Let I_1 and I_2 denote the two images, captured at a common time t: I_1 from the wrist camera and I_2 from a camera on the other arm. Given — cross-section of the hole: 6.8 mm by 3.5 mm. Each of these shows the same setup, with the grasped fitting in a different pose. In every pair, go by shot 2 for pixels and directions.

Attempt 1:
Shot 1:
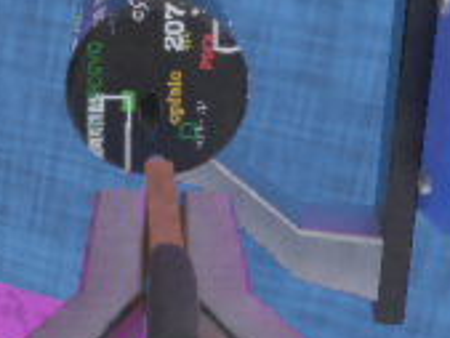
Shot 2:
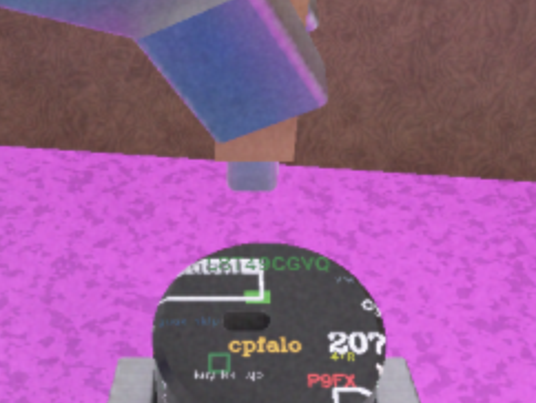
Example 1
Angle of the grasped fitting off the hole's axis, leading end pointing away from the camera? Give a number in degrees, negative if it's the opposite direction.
0

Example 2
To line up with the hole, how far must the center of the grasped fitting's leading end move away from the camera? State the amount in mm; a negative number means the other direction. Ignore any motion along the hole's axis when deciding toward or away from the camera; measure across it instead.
0

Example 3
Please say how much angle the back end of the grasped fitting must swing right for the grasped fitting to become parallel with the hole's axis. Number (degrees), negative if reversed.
0

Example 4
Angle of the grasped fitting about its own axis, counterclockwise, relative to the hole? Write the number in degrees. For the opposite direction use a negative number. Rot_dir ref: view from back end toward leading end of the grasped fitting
0

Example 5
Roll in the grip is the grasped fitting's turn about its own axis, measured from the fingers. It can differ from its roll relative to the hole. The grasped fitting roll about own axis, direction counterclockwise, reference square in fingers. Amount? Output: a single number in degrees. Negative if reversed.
0
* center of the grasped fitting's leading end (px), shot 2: (252, 184)
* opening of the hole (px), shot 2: (245, 320)
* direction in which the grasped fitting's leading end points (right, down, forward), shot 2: [0.00, 0.64, 0.76]
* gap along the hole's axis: 28 mm

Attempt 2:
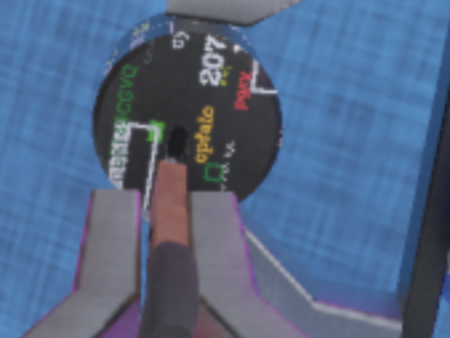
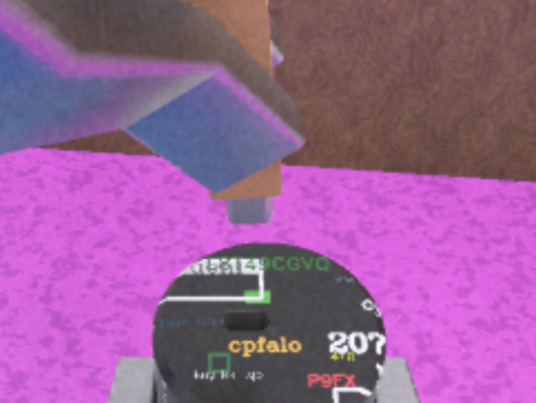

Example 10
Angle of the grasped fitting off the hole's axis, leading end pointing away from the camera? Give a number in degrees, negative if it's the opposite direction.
1

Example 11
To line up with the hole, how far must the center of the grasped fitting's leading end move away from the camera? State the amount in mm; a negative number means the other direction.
-2

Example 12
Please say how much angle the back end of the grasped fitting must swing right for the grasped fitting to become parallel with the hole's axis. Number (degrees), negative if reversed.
7

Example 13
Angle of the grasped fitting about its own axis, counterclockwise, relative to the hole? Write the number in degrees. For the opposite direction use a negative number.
-1

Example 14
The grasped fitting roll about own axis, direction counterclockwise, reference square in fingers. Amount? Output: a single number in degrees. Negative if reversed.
-8
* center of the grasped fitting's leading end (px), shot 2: (250, 216)
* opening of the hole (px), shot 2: (245, 320)
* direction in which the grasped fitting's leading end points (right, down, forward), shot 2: [0.12, 0.63, 0.76]
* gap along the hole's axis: 20 mm
